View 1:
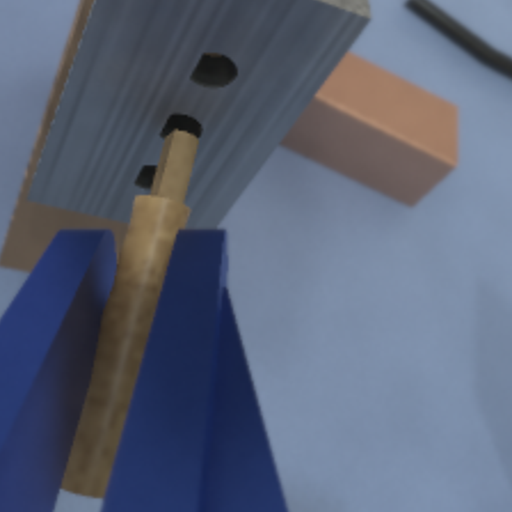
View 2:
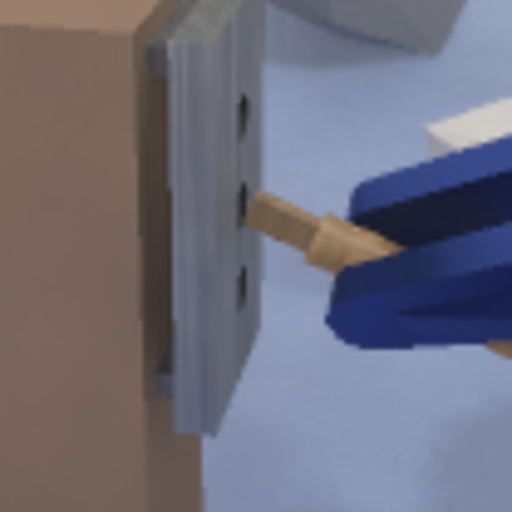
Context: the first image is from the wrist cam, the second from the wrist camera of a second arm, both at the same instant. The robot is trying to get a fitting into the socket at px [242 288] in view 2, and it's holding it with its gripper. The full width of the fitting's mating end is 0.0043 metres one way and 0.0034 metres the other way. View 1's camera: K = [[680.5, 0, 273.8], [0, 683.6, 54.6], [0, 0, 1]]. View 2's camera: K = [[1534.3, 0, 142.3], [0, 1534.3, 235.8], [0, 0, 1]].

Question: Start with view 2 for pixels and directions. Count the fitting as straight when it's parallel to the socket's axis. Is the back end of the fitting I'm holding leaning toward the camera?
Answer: No.
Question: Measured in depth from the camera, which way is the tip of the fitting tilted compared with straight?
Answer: Toward the camera
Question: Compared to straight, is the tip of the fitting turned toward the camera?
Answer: Yes
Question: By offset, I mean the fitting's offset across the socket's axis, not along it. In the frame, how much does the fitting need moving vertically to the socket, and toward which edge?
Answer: 9.2 mm, toward the bottom edge
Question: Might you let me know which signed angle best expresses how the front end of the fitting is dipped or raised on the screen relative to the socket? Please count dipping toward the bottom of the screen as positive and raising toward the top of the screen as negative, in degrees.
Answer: -19°
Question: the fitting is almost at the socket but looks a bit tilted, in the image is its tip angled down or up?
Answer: its tip is angled up.
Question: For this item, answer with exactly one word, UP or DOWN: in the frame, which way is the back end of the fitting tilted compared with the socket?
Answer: DOWN
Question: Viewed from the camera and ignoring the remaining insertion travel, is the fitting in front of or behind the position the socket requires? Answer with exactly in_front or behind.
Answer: in_front
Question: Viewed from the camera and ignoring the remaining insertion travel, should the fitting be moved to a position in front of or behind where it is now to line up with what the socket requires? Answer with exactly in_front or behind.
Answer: behind
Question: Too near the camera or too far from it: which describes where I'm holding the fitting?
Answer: Too near the camera.
